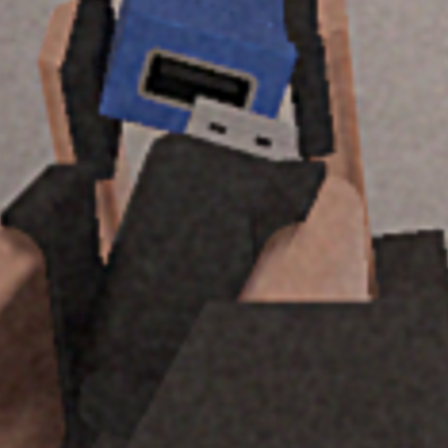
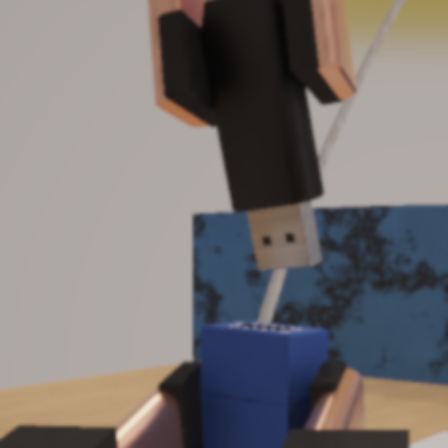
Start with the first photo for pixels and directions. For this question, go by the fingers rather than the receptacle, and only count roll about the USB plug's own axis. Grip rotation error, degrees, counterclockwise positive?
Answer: -20°
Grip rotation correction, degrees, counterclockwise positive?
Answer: +20°
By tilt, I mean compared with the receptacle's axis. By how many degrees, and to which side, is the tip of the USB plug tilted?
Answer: 11° to the right
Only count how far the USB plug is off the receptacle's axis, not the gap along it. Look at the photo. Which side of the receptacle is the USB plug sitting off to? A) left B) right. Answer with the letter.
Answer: B
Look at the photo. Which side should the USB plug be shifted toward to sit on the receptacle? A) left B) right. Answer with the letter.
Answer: A
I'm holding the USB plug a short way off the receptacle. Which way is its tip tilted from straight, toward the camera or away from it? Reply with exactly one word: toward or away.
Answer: toward
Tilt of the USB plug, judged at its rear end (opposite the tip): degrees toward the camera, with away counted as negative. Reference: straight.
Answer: -11°
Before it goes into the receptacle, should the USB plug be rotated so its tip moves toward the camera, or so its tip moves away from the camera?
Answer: It should be rotated so its tip moves away from the camera.
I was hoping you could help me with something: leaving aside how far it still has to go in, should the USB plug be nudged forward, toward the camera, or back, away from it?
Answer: forward
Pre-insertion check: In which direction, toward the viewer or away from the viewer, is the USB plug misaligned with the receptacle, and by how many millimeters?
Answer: Away from the viewer, 1.5 mm
